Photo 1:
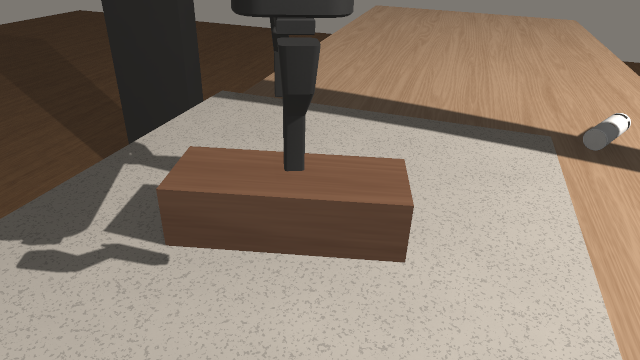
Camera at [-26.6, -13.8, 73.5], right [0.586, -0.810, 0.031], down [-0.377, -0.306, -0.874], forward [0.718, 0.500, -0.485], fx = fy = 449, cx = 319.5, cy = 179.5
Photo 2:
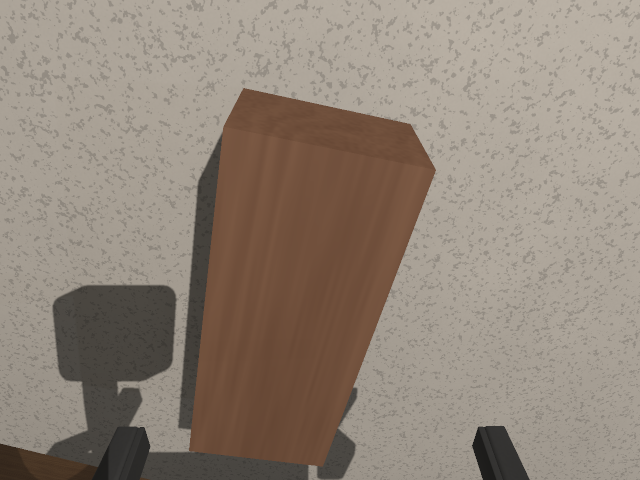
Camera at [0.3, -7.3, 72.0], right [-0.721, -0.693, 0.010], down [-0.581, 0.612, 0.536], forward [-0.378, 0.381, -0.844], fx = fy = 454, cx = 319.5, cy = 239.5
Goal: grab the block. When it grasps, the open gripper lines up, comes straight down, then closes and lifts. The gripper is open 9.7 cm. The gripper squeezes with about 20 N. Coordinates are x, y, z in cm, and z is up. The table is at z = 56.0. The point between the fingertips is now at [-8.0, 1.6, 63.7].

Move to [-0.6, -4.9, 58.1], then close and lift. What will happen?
The fingers miss it, and close on air.
